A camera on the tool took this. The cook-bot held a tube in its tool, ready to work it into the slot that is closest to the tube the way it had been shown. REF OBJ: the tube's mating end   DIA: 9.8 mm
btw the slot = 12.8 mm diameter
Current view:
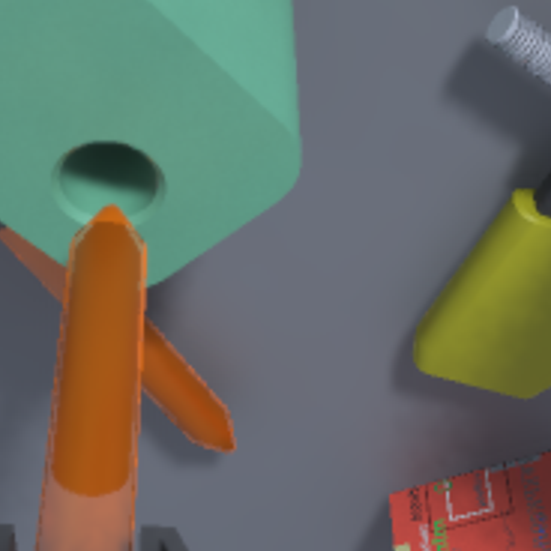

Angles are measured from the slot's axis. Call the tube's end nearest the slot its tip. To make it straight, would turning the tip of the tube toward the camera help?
Yes
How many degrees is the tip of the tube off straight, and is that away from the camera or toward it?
6.6°, away from the camera
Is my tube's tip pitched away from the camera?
Yes.
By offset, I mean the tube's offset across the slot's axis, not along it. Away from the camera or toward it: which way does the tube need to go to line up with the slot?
toward
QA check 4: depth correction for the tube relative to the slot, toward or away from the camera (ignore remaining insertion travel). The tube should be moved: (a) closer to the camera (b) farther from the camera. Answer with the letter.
a
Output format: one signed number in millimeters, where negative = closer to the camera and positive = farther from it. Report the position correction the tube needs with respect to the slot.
-4.0
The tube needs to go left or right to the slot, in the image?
Left
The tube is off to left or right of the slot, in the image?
Right
